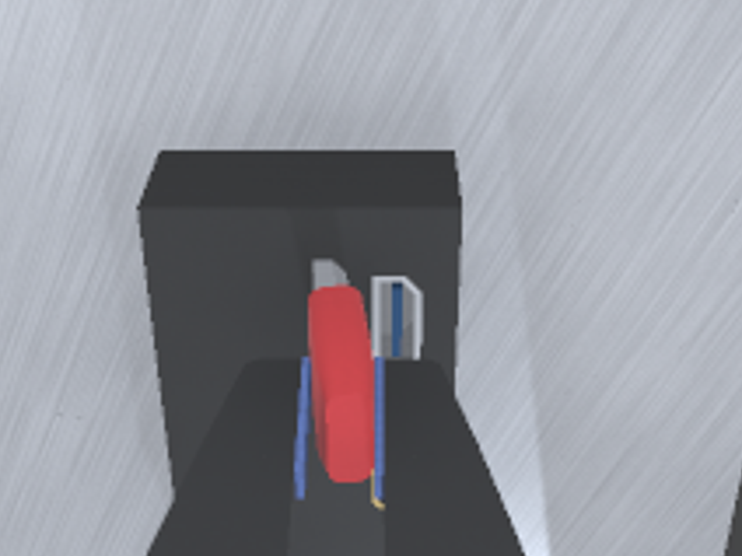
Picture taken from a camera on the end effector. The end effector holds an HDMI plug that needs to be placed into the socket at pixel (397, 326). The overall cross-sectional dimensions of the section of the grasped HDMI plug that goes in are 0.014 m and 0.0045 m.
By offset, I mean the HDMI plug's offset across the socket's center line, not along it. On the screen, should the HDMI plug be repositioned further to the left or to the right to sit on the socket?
It should be repositioned further to the right.
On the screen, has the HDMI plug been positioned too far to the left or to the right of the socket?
It has been positioned too far to the left.
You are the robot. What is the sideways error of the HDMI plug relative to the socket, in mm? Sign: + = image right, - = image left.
-9.4 mm
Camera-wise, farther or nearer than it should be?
Nearer
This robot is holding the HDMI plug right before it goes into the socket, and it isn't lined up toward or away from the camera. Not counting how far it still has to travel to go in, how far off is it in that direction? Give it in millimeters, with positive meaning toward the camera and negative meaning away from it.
+3.7 mm
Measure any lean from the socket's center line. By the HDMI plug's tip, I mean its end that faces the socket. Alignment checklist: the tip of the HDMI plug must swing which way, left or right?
right
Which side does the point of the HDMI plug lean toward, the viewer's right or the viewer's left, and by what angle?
The viewer's left, 7°
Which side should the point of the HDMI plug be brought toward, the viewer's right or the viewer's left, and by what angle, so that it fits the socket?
The viewer's right, 7°
